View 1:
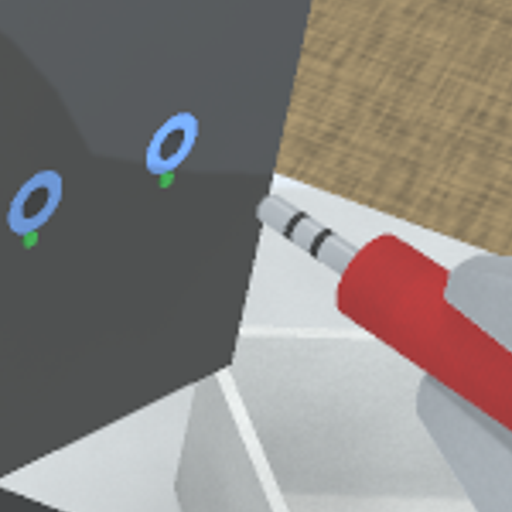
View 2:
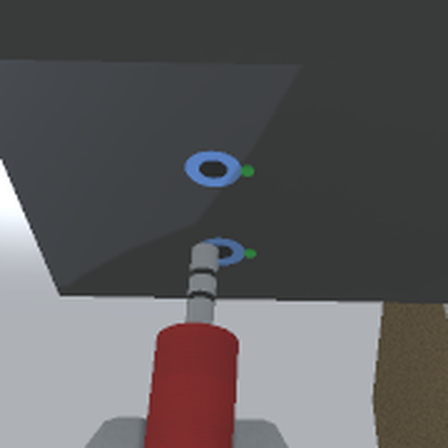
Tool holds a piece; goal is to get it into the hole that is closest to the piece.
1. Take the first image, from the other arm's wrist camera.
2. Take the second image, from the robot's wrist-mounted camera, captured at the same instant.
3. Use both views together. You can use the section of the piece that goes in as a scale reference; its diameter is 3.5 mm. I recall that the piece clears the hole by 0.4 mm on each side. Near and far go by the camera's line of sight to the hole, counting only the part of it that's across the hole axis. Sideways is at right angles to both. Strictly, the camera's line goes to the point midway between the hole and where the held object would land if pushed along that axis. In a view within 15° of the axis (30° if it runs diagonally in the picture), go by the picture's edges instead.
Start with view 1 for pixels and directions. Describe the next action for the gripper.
It's lined up and straight, so slide it straight in.
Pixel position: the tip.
(264, 205)
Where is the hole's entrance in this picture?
(171, 143)
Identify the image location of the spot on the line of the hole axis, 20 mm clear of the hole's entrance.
(311, 238)
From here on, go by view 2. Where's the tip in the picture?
(205, 247)
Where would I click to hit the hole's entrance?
(213, 169)
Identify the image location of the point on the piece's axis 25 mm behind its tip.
(190, 427)
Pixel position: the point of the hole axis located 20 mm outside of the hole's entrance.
(203, 289)
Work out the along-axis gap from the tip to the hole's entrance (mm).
13.5 mm
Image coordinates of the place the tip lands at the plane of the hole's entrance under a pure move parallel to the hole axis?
(212, 168)
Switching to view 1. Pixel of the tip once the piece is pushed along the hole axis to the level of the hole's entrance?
(172, 142)
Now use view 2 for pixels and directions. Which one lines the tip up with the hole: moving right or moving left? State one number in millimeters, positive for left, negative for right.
-0.2
